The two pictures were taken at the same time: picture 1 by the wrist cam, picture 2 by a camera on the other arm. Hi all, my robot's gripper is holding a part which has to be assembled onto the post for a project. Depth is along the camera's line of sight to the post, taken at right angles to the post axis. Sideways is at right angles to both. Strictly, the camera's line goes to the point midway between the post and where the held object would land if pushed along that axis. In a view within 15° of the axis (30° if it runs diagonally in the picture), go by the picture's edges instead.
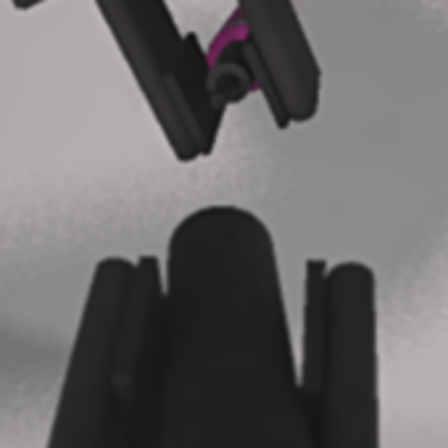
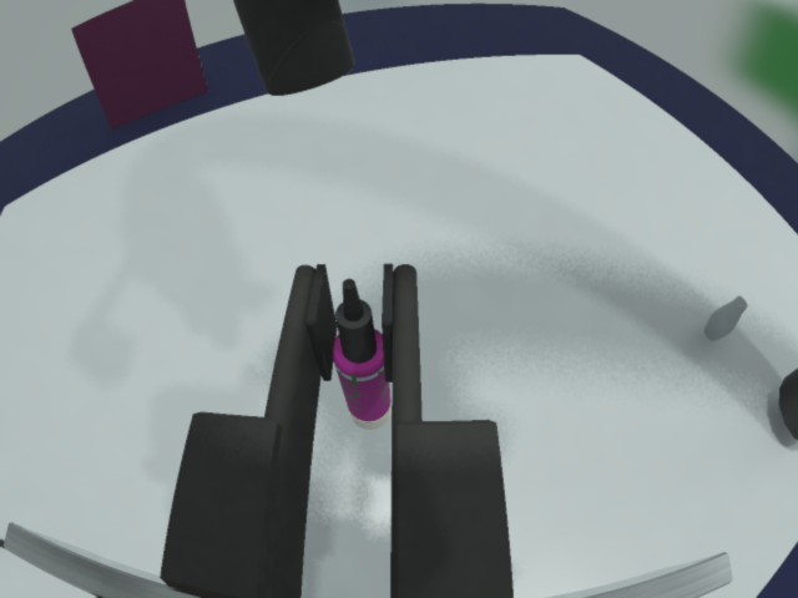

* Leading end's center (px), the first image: [220, 252]
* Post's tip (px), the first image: [218, 101]
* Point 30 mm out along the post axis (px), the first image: [177, 176]
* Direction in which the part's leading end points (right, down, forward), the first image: [-0.13, -0.55, 0.82]
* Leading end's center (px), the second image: [310, 77]
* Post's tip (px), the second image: [348, 283]
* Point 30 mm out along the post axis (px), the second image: [328, 145]
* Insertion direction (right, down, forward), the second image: [0.00, 0.59, 0.81]
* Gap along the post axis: 36.5 mm
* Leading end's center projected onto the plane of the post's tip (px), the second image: [336, 248]
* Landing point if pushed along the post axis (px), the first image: [258, 144]
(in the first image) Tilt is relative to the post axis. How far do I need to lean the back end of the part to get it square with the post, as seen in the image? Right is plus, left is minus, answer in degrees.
-11°
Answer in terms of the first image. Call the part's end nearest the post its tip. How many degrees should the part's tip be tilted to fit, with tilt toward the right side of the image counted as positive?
11°
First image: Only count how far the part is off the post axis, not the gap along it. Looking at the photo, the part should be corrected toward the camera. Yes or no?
Yes
